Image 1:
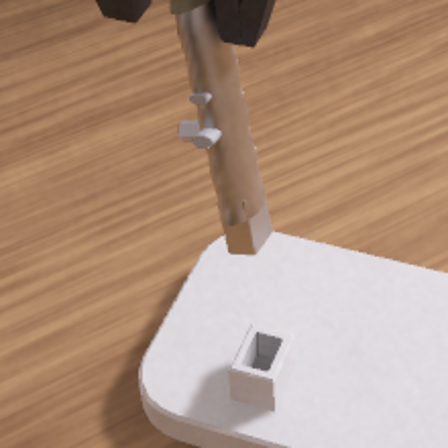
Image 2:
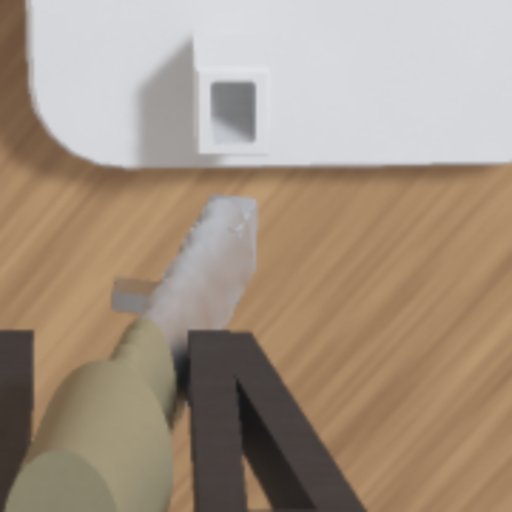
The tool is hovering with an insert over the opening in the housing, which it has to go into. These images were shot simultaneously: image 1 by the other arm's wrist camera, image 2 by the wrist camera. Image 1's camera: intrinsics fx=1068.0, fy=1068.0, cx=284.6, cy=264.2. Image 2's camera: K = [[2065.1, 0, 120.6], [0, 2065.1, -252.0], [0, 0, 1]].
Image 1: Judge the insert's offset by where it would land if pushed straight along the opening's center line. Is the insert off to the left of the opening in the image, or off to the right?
It's off to the left.

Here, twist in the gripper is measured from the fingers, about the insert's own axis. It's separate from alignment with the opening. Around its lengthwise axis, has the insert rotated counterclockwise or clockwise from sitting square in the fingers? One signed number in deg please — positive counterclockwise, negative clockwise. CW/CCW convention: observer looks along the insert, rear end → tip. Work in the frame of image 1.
-1

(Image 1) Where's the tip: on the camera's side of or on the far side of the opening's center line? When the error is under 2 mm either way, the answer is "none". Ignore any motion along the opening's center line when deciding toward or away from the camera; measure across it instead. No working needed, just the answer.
none

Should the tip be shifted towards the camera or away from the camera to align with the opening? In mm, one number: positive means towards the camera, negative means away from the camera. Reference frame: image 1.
1.0

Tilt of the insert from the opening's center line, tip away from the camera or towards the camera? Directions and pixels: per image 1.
Towards
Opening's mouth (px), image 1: [262, 351]
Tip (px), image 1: [251, 243]
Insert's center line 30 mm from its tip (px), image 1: [209, 52]
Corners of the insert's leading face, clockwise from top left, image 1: [246, 230], [273, 231], [255, 256], [227, 254]
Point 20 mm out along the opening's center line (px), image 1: [258, 268]
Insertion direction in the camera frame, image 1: [0.01, 0.69, 0.73]
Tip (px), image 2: [233, 231]
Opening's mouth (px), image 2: [232, 113]
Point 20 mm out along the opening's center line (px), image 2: [244, 211]
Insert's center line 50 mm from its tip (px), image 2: [103, 468]
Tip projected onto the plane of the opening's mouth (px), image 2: [220, 108]
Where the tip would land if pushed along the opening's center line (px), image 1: [255, 346]
